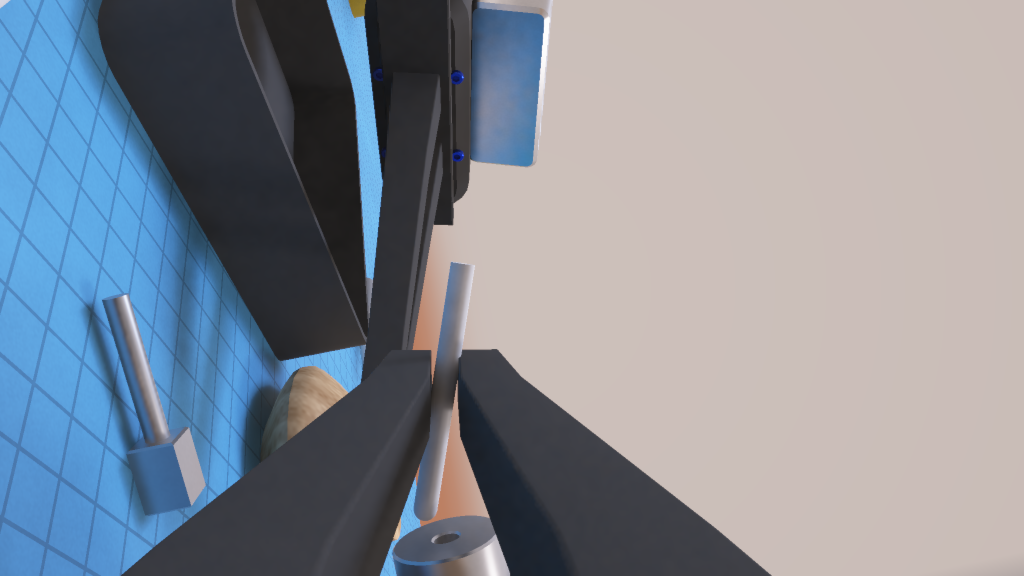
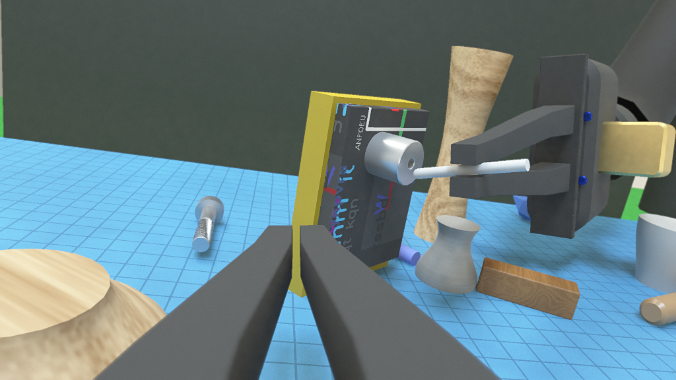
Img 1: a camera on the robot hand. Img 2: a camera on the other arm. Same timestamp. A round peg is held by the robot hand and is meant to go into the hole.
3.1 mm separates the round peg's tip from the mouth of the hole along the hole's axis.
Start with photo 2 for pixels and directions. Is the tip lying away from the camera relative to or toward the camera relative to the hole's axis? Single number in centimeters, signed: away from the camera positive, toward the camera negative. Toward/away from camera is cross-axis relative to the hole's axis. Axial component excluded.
-0.09
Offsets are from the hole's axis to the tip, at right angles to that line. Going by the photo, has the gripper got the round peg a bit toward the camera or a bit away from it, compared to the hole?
A bit toward the camera, 0.9 mm.
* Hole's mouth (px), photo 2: (411, 163)
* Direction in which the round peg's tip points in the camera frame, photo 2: [-0.74, 0.05, 0.67]
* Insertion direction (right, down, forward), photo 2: [-0.74, -0.29, 0.61]
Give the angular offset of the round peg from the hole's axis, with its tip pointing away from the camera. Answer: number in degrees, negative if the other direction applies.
+5
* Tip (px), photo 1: (423, 520)
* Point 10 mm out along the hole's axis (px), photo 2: (433, 170)
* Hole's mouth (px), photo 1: (446, 537)
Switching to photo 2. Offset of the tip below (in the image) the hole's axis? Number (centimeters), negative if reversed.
+0.36
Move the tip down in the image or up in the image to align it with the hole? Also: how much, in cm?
0.36 cm up
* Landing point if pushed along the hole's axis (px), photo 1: (427, 537)
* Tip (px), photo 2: (414, 174)
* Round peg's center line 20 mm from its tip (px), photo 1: (441, 404)
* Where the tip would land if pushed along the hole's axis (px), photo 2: (407, 171)
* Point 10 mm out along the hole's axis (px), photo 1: (434, 480)
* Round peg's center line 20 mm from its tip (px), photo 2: (460, 170)
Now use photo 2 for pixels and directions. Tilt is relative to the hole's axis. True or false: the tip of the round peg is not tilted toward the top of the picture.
True
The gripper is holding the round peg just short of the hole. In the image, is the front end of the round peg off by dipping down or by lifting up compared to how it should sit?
down
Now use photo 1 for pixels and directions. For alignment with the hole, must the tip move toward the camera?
Yes
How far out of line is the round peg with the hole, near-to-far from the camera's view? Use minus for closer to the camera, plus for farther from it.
+2.0 mm
